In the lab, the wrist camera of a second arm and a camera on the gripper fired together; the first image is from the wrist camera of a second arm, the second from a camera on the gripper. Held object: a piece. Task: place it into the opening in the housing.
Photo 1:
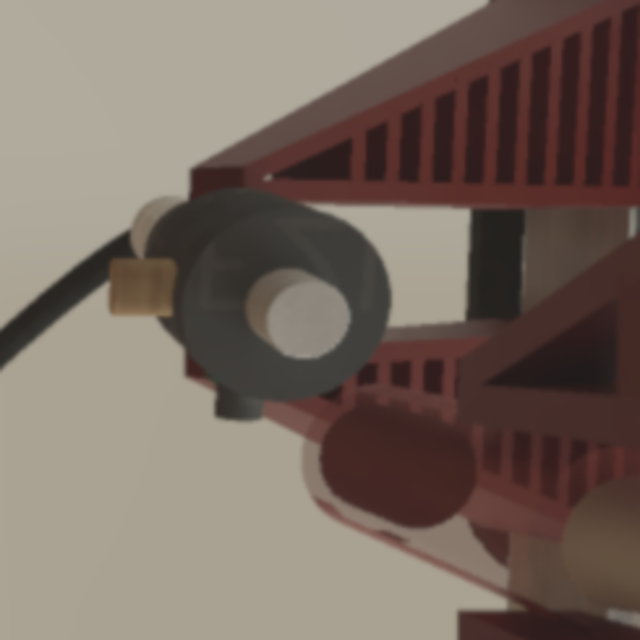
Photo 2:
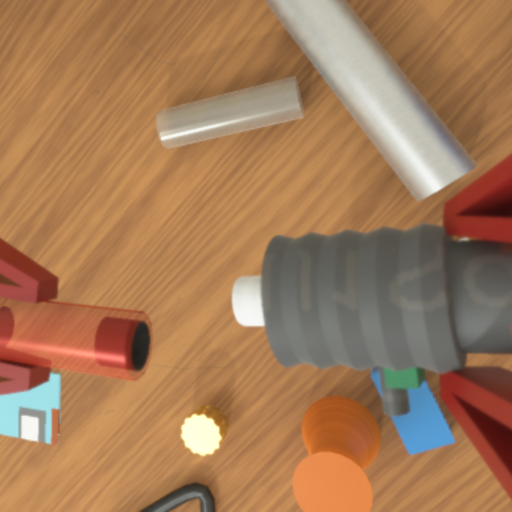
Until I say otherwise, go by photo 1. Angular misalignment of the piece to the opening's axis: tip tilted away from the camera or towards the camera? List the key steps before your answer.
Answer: Tip at (307, 319)
50 mm back along its center line: (182, 241)
If it were straight, that would be at (122, 293)
The difference has a component of 42.4 px away from the camera
At about 7.89 px/mm, that's 42.4 / 7.89 = 5.4 mm
Its rear end leans asin(5.4 / 50) = 6° that way, so its tip points towards the camera
Final answer: towards
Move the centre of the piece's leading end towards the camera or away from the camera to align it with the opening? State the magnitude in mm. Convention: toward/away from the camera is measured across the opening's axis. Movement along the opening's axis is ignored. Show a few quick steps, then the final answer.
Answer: Photo 1: tip at (307, 319), opening at (372, 456)
Photo 2: tip at (241, 300), opening at (140, 346)
Let g be the gap along the axis, d the offset away from photo 1's camera, and s the offset downward in photo 1
s ≈ -9.5 mm
In photo 1 it looks 8.5 mm out along the axis: 0.49 g - 0.87 d - 0.08 s = 8.5
In photo 2 it looks 13.7 mm out along the axis: 0.93 g - 0.33 d + 0.17 s = 13.7
Solving: g = 16.6 mm, d = 0.5 mm
Final answer: towards, 0.5 mm
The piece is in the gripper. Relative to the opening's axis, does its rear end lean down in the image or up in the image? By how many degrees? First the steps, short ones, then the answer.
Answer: Tip at (307, 319)
50 mm back along its center line: (182, 241)
If it were straight, that would be at (122, 293)
The difference has a component of 64.3 px up in the image
At about 7.99 px/mm, that's 64.3 / 7.99 = 8.0 mm
Its rear end leans asin(8.0 / 50) = 9° that way, so its tip points down in the image
Final answer: up, 9°
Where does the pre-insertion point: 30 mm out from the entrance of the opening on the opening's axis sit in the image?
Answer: (214, 403)
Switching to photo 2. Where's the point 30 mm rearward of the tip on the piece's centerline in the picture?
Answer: (482, 295)
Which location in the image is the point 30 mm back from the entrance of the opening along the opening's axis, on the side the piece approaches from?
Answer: (340, 373)
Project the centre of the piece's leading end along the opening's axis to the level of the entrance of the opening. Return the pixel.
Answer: (136, 290)
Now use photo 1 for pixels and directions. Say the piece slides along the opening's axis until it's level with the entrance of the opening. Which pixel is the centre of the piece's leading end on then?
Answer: (412, 335)
